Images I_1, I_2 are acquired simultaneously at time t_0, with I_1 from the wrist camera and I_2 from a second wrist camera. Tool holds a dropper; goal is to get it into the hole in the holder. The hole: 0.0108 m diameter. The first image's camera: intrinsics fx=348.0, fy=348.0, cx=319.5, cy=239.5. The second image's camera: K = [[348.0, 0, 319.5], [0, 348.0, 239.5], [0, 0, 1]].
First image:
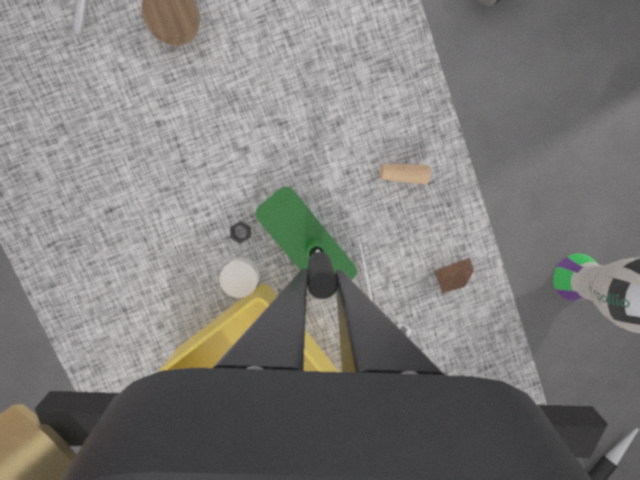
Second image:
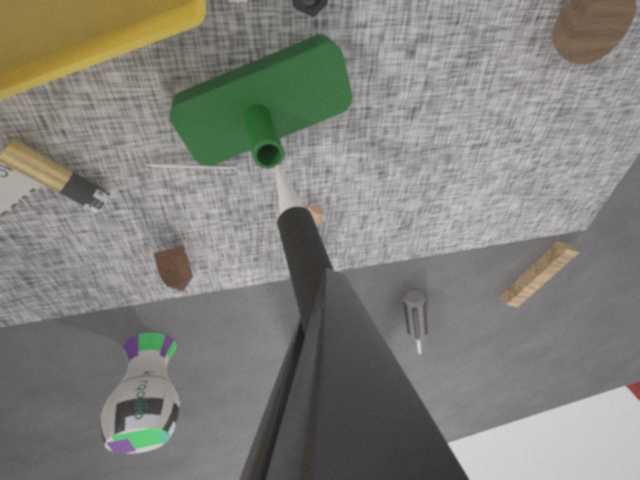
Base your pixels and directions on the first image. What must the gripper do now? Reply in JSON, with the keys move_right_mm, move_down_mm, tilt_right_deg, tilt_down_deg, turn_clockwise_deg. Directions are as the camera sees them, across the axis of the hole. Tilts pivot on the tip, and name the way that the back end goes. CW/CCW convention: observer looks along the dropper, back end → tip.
{"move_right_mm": -0.2, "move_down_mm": 2.9, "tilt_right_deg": 2, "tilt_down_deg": -1, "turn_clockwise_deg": 0}
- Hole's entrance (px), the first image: (316, 253)
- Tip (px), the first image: (317, 251)
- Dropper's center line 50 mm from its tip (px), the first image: (319, 266)
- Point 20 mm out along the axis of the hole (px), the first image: (318, 258)
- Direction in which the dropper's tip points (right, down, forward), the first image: [-0.03, -0.12, 0.99]
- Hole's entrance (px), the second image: (268, 155)
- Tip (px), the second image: (277, 167)
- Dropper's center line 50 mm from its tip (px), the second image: (300, 238)
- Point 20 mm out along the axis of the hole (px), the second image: (275, 178)
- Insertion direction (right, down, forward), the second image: [-0.24, -0.65, 0.72]
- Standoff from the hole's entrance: 9.0 mm
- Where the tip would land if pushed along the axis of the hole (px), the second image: (274, 157)
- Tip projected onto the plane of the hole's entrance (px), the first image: (317, 249)
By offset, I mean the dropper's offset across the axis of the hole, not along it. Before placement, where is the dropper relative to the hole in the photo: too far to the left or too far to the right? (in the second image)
It's too far to the right.
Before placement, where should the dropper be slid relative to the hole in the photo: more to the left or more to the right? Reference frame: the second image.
It should be slid more to the left.
